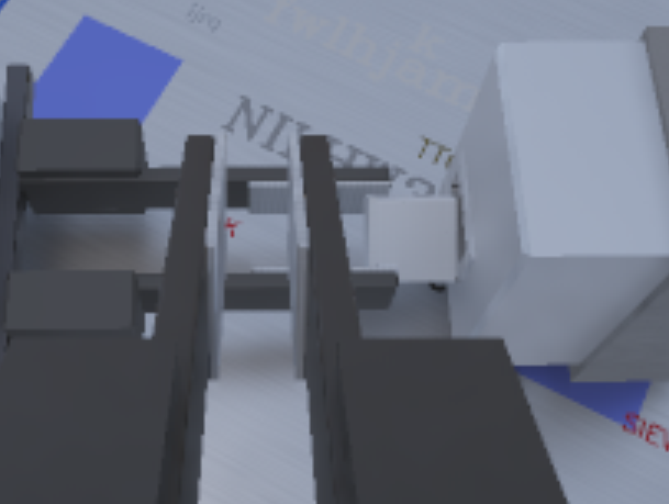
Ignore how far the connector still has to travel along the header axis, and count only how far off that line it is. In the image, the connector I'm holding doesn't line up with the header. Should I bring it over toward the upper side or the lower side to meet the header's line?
upper
